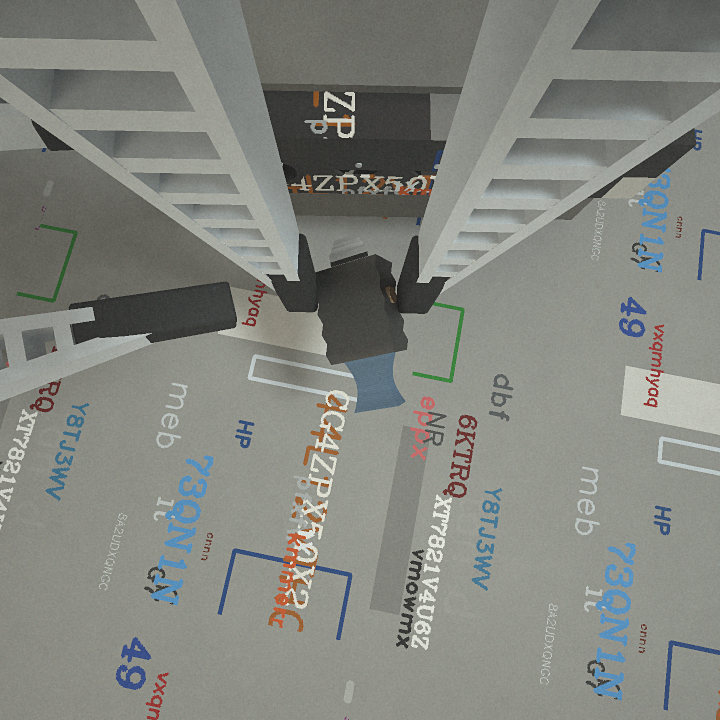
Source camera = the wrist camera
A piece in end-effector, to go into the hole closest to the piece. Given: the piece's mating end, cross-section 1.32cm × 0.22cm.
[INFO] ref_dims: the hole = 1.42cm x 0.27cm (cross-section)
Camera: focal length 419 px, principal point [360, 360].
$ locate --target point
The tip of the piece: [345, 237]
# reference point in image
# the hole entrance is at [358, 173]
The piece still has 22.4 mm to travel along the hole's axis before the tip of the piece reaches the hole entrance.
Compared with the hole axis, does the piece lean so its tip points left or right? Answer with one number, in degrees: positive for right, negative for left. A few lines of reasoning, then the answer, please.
Tip at [345, 237]
50 mm back along its center line: [376, 388]
If it were straight, that would be at [343, 391]
The difference has a component of 34.0 px right
At about 3.17 px/mm, that's 34.0 / 3.17 = 10.7 mm
Its back end leans asin(10.7 / 50) = 12° that way, so its tip points left
So: -12
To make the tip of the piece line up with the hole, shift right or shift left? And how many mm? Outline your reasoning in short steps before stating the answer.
Tip at [345, 237], hole at [358, 173]
Gap along the axis ≈ 22.4 mm
Pushed straight in, it lands at [346, 174]
Its miss has a component of 11.9 px left
Scale that way ≈ 3.01 px/mm
Offset = 11.9 / 3.01 = 4.0 mm
So: right, 4.0 mm
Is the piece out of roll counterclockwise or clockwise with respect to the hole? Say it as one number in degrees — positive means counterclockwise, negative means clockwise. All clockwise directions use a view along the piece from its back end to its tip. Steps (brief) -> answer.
Across its tip, its midline runs from [335, 241] to [355, 234]
Matched to the hole, that would run from [334, 239] to [356, 235]
So it's rolled about 23° counterclockwise
So: 23
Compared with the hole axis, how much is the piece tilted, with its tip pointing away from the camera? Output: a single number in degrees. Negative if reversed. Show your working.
If it were straight, the piece would be seen about 65° from end-on
It's seen about 73° from end-on
Its back end leans 73 - 65 = 8° away from the camera, so its tip points towards the camera
So: -8
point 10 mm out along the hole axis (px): [358, 201]
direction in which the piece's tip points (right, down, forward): [-0.20, -0.98, 0.01]
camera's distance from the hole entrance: 15.2 cm
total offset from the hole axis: 4.0 mm
